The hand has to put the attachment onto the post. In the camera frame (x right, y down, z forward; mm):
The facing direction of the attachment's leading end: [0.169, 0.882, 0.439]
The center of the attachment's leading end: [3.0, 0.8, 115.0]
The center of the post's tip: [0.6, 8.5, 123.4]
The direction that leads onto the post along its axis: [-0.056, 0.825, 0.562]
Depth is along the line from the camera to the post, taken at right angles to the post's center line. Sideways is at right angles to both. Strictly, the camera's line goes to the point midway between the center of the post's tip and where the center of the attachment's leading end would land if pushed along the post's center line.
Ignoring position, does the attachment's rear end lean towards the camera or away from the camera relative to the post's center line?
Away
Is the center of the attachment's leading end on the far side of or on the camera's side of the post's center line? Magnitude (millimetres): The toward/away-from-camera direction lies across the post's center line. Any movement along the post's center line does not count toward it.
3 mm to the camera's side
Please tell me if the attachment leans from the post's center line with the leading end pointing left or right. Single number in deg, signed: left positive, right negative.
-13
